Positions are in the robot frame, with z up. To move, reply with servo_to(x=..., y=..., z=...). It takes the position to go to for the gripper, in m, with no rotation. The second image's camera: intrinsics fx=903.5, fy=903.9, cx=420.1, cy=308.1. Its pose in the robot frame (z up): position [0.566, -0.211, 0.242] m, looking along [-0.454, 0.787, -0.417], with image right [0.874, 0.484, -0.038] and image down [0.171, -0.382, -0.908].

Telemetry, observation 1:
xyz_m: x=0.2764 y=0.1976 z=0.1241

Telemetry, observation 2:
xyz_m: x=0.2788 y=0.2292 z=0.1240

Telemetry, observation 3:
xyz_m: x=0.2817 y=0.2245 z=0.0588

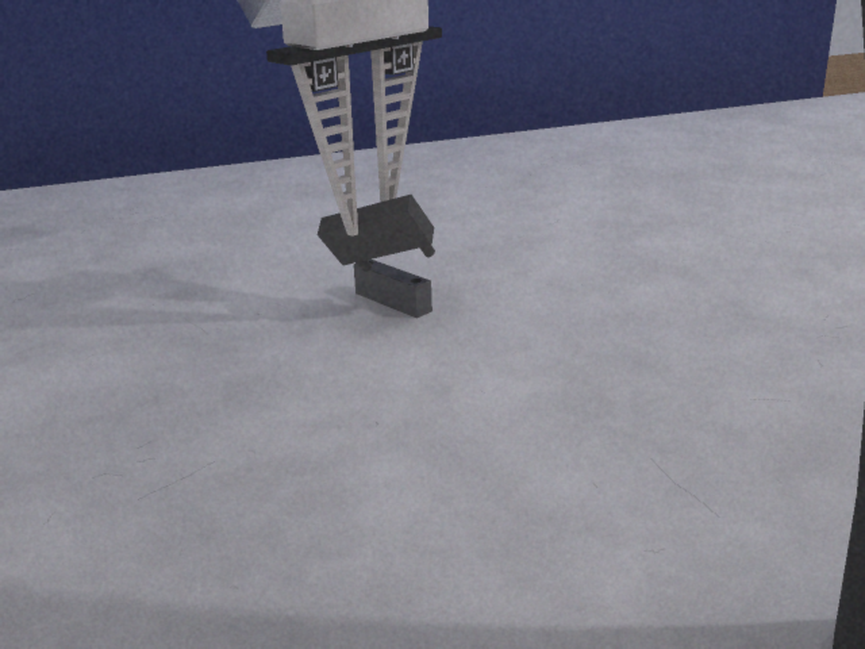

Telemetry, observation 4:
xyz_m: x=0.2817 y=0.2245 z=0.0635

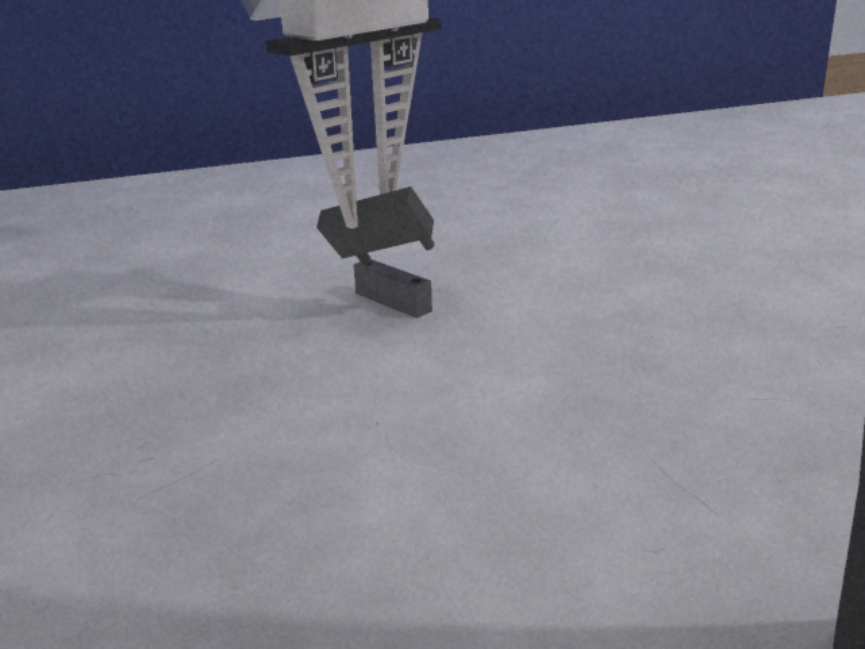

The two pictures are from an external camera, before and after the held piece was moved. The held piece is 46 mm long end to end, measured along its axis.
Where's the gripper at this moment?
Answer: x=0.2817 y=0.2245 z=0.0635

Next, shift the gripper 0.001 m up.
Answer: servo_to(x=0.2817, y=0.2245, z=0.0645)
